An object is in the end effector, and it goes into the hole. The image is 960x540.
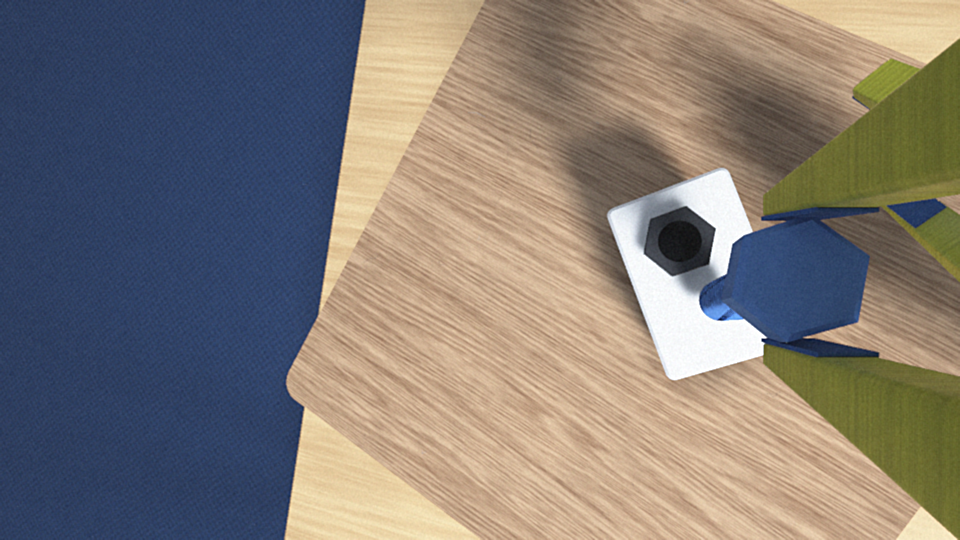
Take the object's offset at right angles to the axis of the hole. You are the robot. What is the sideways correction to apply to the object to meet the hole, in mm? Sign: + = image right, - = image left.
-14 mm

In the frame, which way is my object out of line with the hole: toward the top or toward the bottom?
bottom

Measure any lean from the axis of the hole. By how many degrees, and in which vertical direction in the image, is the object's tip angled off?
7° down
